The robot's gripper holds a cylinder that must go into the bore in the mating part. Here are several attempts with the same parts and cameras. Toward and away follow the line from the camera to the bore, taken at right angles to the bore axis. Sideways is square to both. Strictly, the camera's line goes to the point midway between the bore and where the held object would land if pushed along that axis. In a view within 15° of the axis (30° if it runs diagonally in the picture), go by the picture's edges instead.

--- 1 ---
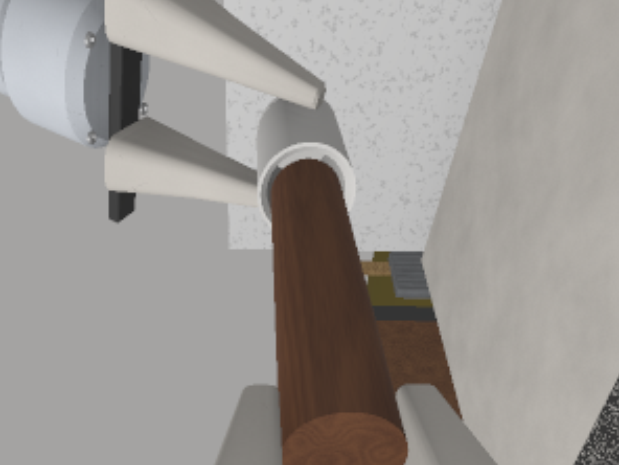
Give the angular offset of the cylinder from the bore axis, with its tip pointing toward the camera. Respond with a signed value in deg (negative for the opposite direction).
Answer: 0
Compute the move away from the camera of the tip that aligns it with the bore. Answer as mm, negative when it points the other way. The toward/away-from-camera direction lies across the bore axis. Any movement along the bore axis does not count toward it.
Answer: +0.1
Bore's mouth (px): (306, 194)

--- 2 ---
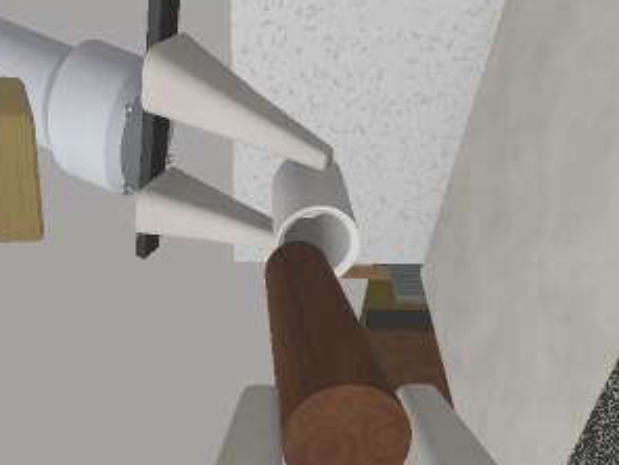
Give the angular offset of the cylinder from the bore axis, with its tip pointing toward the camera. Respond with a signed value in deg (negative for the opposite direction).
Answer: -15
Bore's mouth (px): (316, 247)

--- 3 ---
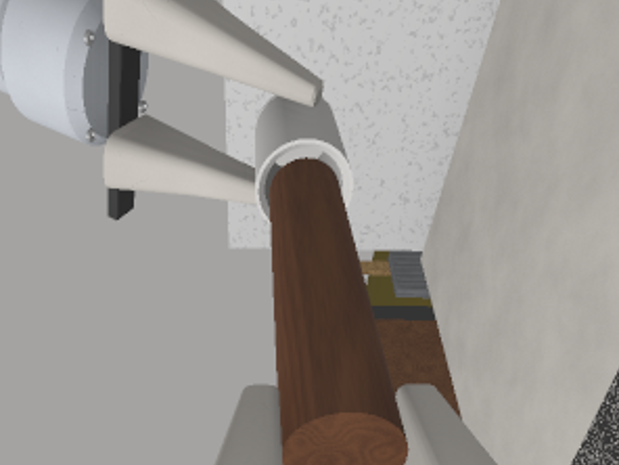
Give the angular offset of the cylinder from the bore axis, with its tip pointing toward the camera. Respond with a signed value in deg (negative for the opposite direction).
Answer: 0
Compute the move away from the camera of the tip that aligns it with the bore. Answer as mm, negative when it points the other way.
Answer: 0.0
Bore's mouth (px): (303, 190)

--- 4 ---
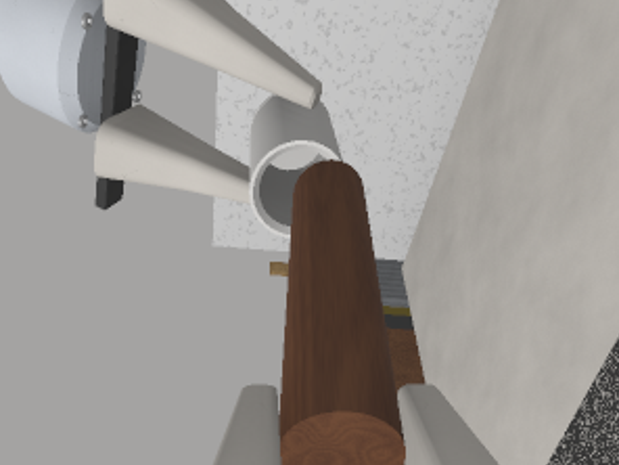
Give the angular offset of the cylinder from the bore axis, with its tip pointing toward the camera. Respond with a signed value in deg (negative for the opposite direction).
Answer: -1
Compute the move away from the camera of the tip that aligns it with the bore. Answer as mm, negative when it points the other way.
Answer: -3.1
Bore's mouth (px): (298, 192)

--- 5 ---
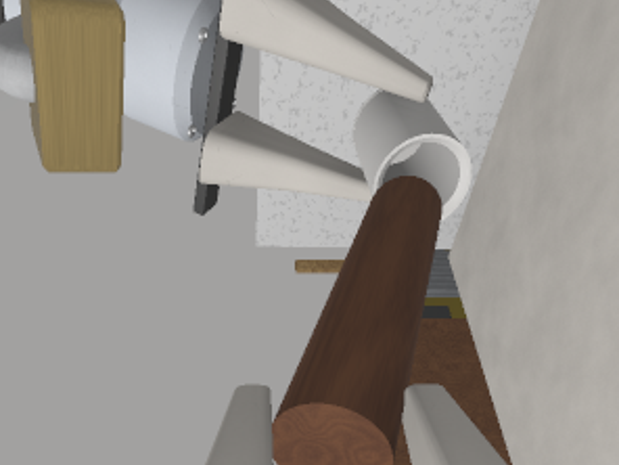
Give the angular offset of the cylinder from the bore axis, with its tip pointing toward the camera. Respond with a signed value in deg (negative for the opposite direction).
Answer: -12
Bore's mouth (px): (421, 184)

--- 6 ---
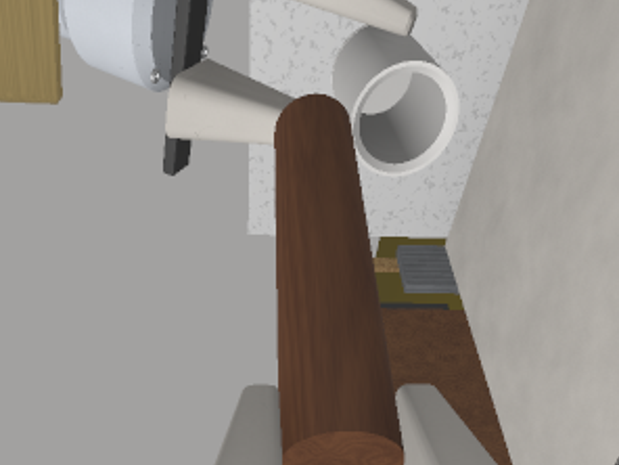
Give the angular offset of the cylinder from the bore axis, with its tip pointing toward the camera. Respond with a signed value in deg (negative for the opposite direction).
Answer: +9
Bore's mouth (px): (403, 122)

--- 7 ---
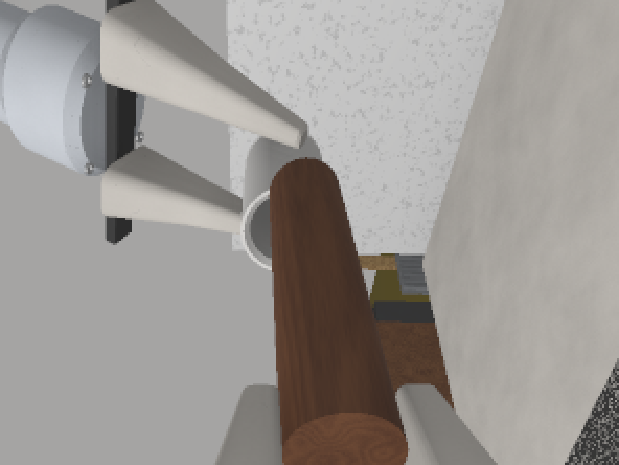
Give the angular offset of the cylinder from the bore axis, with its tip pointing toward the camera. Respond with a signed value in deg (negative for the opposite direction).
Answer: -1
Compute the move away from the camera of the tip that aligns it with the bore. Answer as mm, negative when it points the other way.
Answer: +13.7
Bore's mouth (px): (286, 231)
